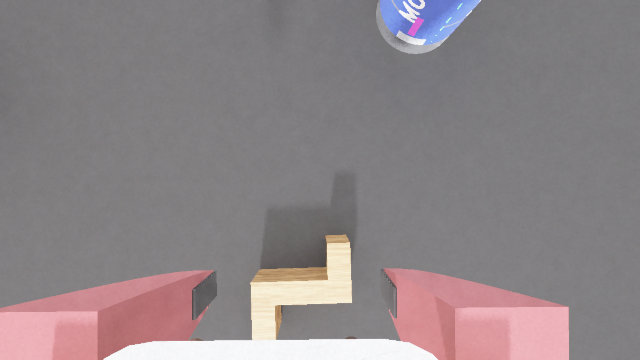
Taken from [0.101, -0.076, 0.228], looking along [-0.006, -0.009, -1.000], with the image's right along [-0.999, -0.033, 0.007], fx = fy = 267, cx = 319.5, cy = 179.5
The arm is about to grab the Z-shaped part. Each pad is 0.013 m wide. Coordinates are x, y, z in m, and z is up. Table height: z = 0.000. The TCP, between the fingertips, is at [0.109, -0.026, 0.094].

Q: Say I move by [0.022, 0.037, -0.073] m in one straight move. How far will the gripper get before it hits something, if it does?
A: About 0.074 m

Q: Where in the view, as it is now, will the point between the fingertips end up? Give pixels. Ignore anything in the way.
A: [276, 294]

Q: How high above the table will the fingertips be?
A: 0.021 m
